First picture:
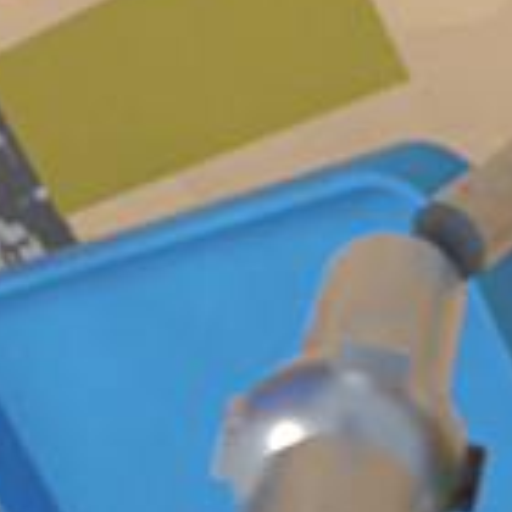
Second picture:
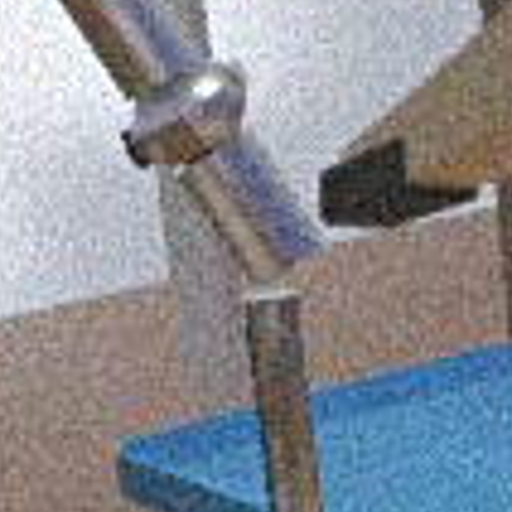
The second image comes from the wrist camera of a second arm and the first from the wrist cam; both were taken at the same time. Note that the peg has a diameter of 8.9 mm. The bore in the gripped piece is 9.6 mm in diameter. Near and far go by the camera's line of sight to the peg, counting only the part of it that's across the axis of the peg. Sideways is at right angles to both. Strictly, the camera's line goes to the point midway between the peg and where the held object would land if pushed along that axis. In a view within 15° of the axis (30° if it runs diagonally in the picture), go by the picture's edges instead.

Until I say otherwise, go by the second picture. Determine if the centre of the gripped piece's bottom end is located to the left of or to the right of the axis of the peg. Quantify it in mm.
3.6 mm right

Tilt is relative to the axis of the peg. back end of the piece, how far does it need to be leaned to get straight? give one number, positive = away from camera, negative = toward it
+3°

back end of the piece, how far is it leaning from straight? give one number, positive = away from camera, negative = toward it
-3°

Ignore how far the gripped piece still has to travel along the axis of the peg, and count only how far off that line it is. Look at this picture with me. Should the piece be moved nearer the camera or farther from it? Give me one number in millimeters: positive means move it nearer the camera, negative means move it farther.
+4.9 mm
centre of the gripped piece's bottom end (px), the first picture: [393, 293]
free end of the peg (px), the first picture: [447, 242]
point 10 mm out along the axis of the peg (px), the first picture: [390, 287]
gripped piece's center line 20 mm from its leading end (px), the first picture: [363, 403]
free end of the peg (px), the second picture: [269, 294]
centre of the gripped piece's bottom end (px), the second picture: [287, 259]
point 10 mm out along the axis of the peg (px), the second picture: [261, 232]
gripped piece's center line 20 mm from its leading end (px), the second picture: [218, 157]
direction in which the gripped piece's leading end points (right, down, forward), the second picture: [0.55, 0.79, 0.29]
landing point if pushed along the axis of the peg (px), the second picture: [291, 286]
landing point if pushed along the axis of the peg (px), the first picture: [417, 274]

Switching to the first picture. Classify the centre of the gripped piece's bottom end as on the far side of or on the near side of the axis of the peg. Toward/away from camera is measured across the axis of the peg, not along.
far side

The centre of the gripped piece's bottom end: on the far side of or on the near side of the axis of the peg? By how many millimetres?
6.1 mm to the far side

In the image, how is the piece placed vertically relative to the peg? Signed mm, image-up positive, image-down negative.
-0.7 mm
